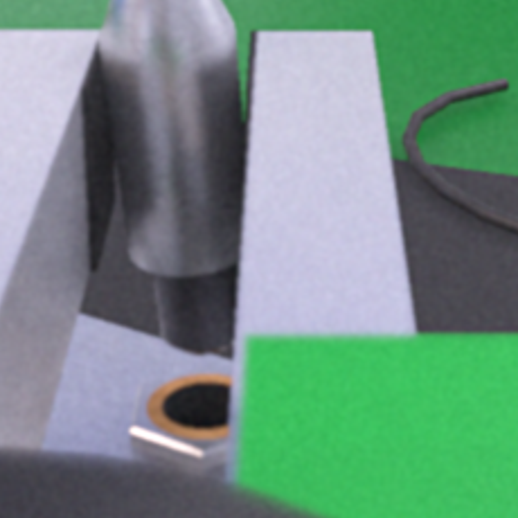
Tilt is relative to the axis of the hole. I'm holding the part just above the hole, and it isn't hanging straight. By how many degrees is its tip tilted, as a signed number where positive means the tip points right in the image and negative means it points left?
5.8°
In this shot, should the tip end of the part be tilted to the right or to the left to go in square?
It should be tilted to the left.
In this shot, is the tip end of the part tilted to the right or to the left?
It's tilted to the right.
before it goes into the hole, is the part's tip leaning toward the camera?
no
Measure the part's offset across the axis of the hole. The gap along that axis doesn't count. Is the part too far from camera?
Yes
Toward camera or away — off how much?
2.9 mm away from the camera.
